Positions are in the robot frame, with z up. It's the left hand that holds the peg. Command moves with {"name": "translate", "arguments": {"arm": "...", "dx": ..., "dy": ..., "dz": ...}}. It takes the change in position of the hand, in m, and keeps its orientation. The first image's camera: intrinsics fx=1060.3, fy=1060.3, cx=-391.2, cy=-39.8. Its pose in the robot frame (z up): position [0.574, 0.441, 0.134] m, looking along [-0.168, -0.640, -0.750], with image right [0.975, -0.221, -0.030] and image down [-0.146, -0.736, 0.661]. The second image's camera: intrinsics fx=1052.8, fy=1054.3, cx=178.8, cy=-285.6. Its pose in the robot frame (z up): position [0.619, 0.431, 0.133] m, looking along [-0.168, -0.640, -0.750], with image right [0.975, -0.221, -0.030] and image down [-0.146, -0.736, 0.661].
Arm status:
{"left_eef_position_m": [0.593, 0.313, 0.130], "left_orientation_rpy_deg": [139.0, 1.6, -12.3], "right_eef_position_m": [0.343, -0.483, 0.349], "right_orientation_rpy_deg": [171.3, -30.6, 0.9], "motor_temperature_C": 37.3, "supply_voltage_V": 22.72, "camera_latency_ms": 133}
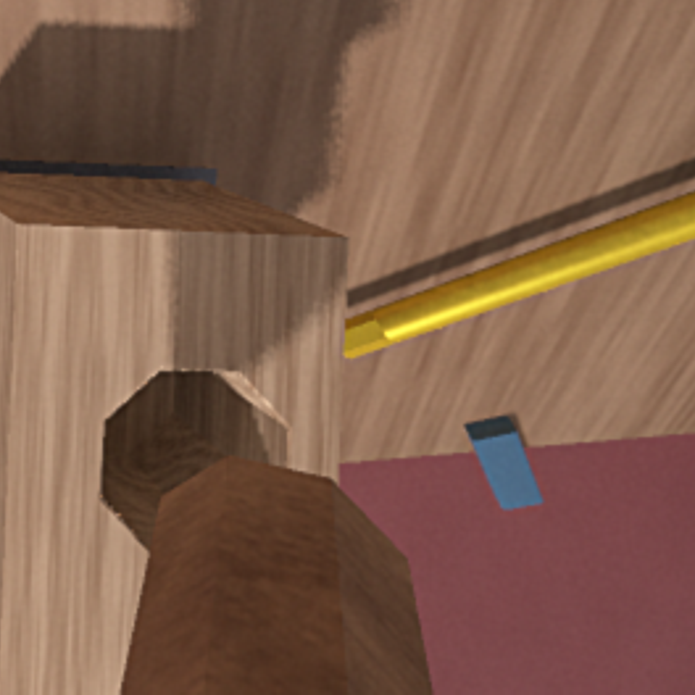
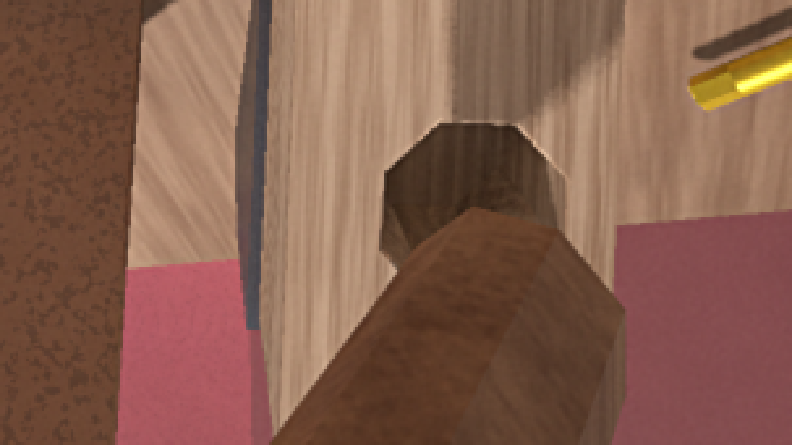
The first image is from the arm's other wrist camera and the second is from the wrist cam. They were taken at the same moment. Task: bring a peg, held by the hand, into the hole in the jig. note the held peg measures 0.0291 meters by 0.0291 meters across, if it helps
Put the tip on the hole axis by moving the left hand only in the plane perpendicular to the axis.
{"name": "translate", "arguments": {"arm": "left", "dx": 0.001, "dy": 0.003, "dz": -0.003}}
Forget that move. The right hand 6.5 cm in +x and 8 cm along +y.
{"name": "translate", "arguments": {"arm": "right", "dx": 0.065, "dy": 0.080, "dz": 0.000}}
